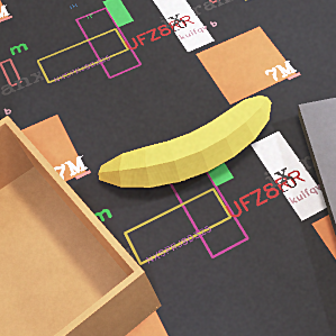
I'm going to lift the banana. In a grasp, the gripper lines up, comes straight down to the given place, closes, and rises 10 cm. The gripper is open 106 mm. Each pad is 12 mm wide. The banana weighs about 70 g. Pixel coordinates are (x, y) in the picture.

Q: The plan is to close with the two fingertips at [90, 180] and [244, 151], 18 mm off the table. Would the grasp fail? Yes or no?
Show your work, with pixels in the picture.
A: Way in: clear.
The fingers overlap it by 11 mm from their tips.
They meet a corner or a slope.
That's too steep for friction to hold.
Answer: Yes
